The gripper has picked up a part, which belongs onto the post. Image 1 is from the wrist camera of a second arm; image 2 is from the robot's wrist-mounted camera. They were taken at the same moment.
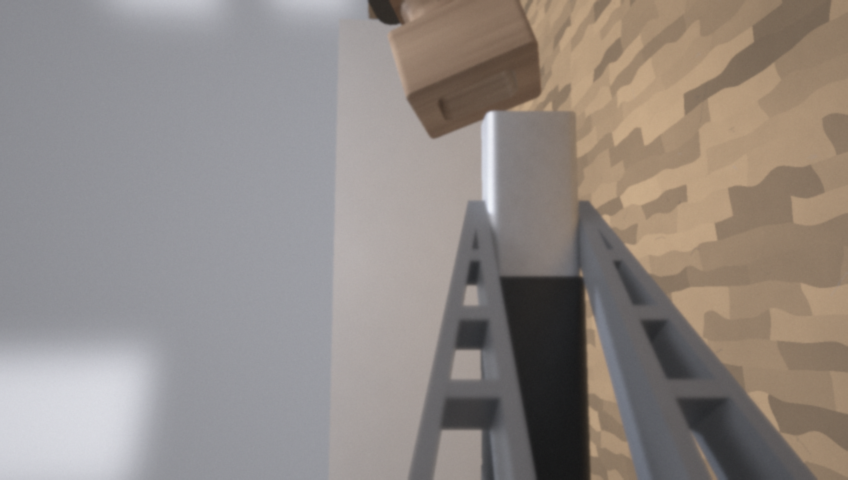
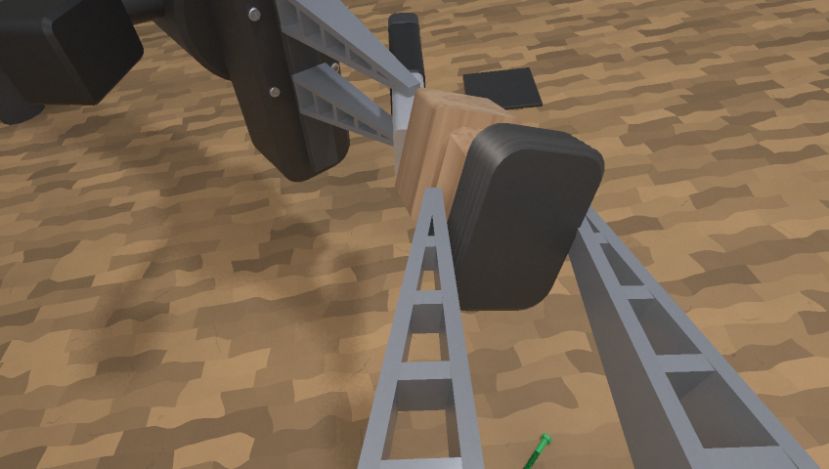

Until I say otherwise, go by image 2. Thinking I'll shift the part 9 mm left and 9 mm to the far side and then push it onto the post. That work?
No. Swing the part's rear end 15 deg left and 14 deg to the far side, pivoting on its leading end. Turn it 16 deg counterclockwise, as seen from its rear end. Then make that move, and slide it straight on.

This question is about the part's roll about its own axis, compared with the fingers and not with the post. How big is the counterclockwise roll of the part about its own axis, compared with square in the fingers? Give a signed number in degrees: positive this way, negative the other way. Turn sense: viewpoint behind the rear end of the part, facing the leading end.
-12
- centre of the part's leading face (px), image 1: [478, 96]
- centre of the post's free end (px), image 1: [526, 120]
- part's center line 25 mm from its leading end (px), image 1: [449, 17]
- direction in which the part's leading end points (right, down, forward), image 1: [0.25, 0.92, -0.31]
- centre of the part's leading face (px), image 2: [441, 145]
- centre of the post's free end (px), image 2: [411, 154]
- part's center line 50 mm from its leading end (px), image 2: [522, 234]
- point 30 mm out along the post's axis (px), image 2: [416, 221]
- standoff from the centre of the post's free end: 9 mm
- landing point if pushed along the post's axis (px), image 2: [439, 128]
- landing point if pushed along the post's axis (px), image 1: [478, 132]

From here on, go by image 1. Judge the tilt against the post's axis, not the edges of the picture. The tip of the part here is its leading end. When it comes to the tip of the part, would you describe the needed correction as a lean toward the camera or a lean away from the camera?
Away

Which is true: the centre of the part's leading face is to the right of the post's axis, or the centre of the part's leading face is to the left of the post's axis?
left

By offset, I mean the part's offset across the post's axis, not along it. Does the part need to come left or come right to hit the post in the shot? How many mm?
Right, 11 mm
